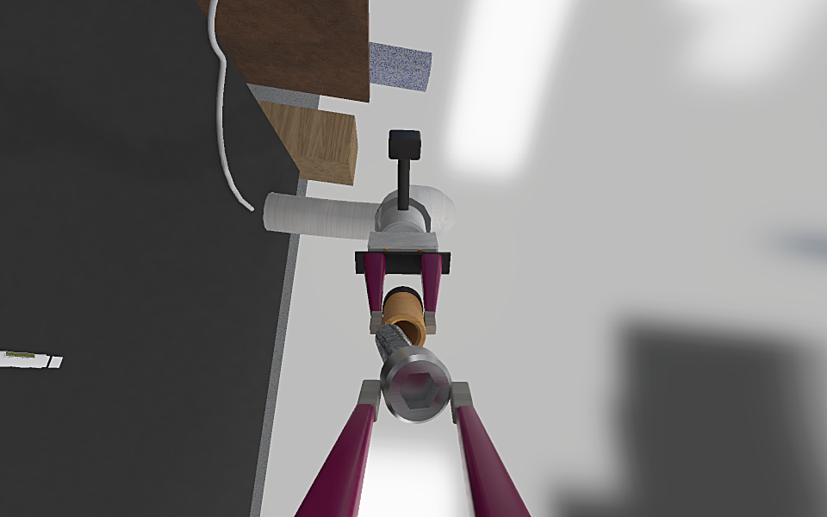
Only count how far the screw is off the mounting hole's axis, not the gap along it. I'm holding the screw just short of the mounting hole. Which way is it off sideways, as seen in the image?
Left.
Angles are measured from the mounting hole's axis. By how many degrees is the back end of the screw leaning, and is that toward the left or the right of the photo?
9.3°, toward the right.
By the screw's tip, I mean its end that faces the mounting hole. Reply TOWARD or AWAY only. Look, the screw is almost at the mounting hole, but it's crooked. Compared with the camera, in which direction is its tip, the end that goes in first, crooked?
AWAY
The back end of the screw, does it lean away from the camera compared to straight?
No
